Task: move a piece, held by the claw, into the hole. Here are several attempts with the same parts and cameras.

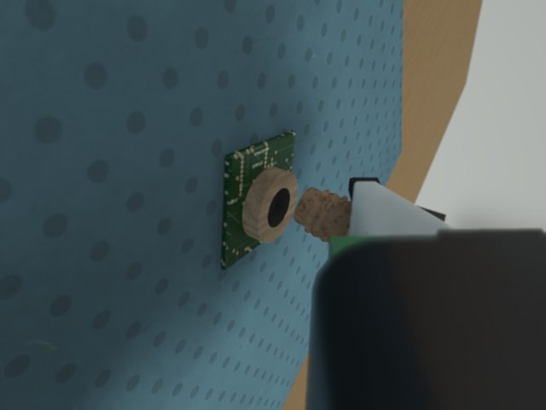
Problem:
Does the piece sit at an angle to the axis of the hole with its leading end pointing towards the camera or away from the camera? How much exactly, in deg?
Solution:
towards, 5.1 degrees

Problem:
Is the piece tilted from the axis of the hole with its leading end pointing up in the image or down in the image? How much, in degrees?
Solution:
up, 7.0 degrees

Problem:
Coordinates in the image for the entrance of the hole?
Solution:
x=279, y=207

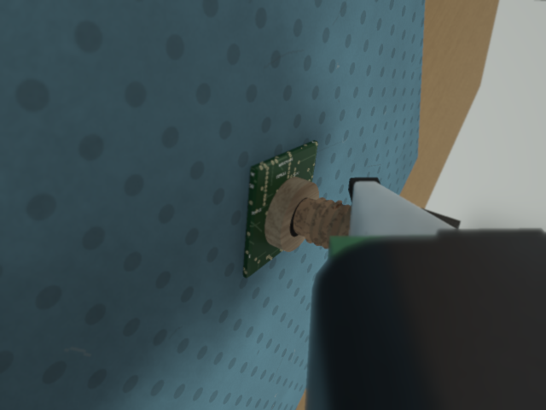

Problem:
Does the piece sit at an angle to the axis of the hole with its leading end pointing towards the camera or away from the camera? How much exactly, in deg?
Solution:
away, 3.6 degrees

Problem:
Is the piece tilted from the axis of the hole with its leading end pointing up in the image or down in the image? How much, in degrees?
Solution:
down, 3.4 degrees

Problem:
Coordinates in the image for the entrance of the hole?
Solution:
x=300, y=217

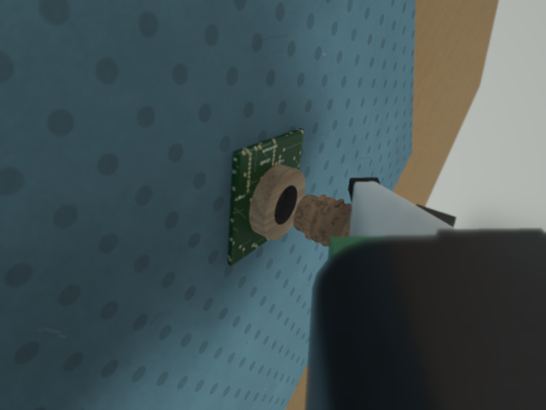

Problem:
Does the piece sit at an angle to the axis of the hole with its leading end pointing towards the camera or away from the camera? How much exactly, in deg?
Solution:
0.0 degrees

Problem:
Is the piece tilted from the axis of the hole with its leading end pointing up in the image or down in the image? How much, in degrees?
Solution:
0.0 degrees

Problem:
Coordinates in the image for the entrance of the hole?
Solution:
x=286, y=205

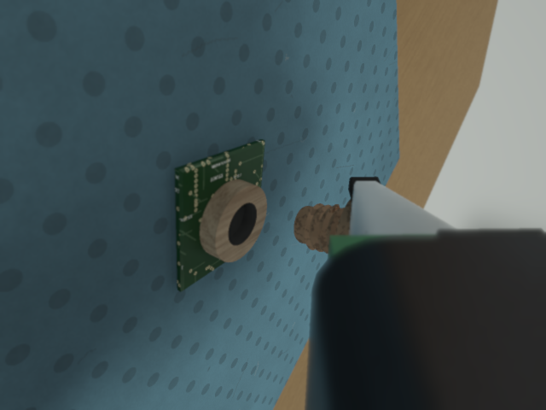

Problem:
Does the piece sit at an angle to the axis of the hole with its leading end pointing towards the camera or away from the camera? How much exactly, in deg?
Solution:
away, 9.0 degrees

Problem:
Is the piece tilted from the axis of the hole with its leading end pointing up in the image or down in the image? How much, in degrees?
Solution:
down, 8.9 degrees

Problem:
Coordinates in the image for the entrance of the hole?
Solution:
x=243, y=224

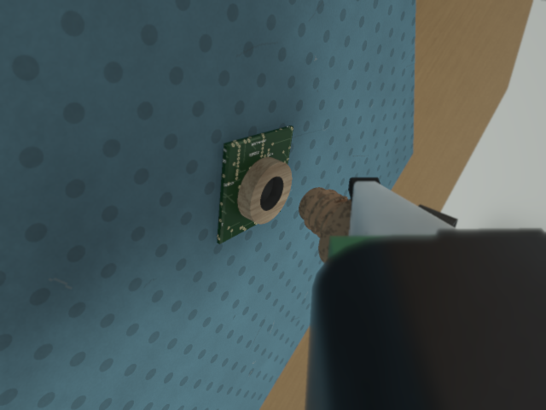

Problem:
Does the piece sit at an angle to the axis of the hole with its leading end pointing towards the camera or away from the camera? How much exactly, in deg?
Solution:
away, 15.1 degrees

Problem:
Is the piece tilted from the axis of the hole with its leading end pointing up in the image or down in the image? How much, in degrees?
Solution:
up, 9.2 degrees

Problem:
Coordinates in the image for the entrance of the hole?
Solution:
x=272, y=193

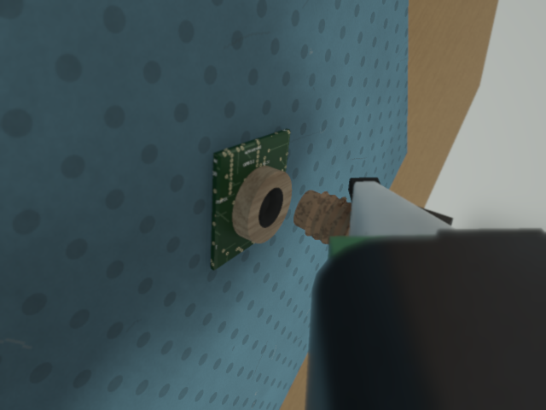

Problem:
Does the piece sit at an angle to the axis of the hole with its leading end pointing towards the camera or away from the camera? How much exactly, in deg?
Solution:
towards, 6.0 degrees

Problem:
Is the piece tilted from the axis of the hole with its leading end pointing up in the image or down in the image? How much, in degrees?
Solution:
up, 3.0 degrees

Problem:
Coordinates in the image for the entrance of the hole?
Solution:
x=271, y=207

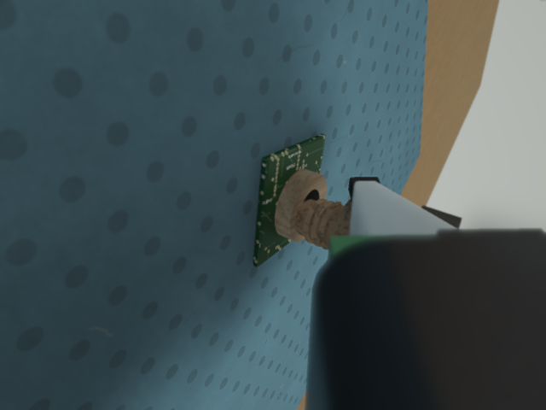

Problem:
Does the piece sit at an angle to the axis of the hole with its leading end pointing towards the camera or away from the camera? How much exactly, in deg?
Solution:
away, 11.7 degrees

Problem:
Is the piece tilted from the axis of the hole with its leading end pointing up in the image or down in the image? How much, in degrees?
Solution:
down, 2.1 degrees

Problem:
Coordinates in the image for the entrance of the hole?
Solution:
x=309, y=208

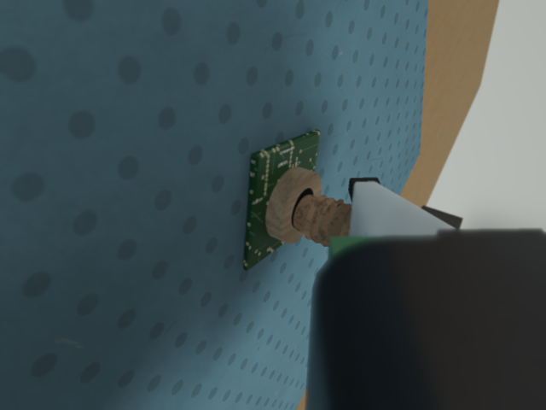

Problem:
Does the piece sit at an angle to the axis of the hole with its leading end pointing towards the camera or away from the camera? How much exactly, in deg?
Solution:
away, 1.3 degrees

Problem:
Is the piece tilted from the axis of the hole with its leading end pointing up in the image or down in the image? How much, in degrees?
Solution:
down, 0.4 degrees

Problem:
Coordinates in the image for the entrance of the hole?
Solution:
x=302, y=208
